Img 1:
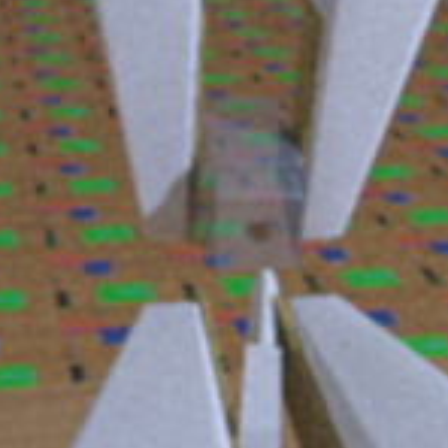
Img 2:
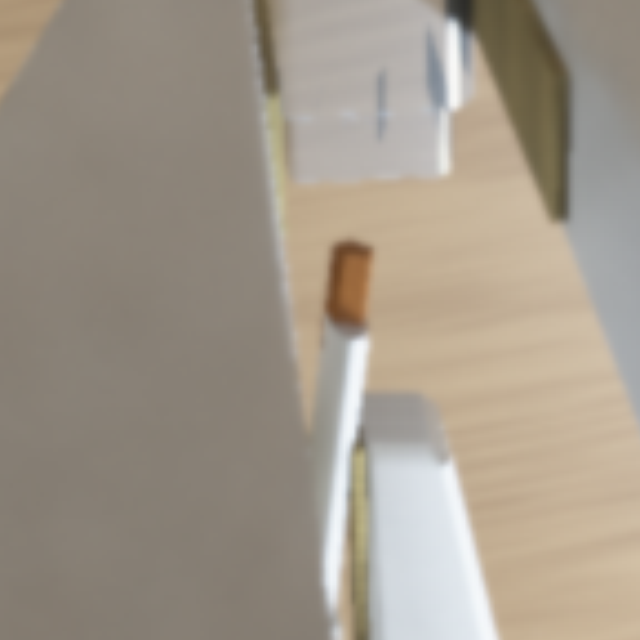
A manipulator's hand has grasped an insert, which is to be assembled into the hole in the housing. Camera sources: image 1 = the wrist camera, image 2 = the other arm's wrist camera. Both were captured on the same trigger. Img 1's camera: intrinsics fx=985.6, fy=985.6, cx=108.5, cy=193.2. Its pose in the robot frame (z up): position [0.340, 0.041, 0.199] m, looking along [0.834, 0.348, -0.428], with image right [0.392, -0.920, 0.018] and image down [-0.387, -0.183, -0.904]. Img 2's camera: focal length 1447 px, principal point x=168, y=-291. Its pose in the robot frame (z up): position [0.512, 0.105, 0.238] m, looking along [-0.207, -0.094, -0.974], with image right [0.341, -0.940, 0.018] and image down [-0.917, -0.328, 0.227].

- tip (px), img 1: x=263, y=283
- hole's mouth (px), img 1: x=257, y=234
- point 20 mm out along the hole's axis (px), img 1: x=278, y=319
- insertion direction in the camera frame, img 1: [0.00, -0.49, 0.87]
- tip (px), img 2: x=354, y=248
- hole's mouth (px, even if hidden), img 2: x=359, y=133
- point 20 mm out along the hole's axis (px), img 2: x=364, y=343
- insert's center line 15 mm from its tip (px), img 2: x=332, y=427
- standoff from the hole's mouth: 11.2 mm
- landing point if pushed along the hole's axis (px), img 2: x=351, y=128
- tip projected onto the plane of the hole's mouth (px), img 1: x=252, y=238
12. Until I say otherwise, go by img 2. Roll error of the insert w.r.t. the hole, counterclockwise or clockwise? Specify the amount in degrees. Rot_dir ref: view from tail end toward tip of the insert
Unclear from this view: somewhere between 19.0° clockwise and 16.0° counterclockwise. I'd look again from closer, or from another side.
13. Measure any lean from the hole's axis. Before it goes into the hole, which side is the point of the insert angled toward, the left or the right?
It's angled toward the right.
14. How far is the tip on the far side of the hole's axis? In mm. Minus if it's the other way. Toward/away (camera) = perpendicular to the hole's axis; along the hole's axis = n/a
0.7
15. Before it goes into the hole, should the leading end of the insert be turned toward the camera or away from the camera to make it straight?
toward
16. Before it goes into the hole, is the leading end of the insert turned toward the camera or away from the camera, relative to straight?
away
